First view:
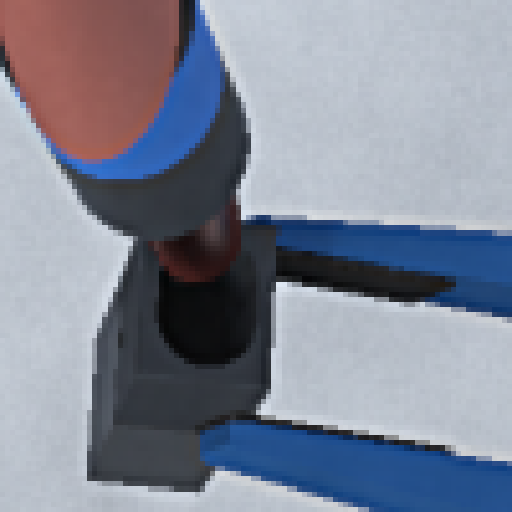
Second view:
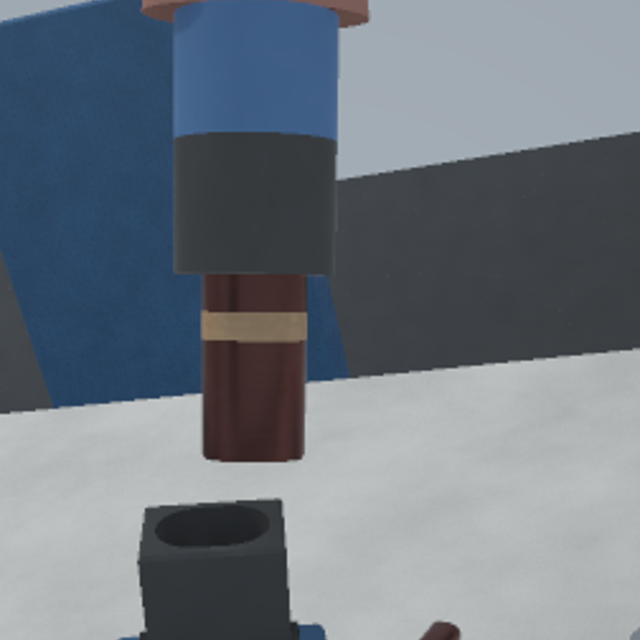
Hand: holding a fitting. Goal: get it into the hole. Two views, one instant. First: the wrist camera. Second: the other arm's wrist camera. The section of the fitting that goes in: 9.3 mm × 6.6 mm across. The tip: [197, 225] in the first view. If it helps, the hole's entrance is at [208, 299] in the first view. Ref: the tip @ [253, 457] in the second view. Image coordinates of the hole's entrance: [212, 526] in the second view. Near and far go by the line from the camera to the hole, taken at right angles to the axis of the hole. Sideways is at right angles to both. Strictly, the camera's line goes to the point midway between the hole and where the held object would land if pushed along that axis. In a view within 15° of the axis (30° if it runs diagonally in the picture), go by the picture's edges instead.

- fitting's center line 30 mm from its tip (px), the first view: [118, 67]
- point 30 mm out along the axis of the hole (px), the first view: [263, 192]
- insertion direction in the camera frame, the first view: [-0.01, 0.40, 0.92]
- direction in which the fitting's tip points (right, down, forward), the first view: [0.28, 0.47, 0.84]
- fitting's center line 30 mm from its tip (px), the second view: [256, 111]
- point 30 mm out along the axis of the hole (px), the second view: [183, 194]
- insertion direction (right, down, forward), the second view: [0.05, 0.90, 0.44]
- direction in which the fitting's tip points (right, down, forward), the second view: [-0.01, 0.99, 0.15]
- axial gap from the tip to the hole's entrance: 6 mm
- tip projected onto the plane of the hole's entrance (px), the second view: [257, 514]
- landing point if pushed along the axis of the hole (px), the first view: [188, 244]
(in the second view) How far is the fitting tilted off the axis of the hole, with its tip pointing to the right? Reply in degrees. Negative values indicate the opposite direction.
-5
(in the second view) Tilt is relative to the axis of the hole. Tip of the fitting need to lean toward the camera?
No
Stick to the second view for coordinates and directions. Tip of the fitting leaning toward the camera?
Yes
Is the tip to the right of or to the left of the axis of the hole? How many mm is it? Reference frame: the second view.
right, 4 mm
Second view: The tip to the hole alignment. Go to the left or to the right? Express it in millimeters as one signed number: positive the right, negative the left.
-4
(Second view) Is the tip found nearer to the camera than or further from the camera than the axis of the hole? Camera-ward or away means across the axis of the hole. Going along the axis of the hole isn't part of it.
further
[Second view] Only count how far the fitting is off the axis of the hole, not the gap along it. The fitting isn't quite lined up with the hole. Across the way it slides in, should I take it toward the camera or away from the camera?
toward
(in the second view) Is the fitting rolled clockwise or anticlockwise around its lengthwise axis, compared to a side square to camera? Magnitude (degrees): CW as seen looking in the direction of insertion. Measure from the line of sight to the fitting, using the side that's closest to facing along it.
anticlockwise, 6°
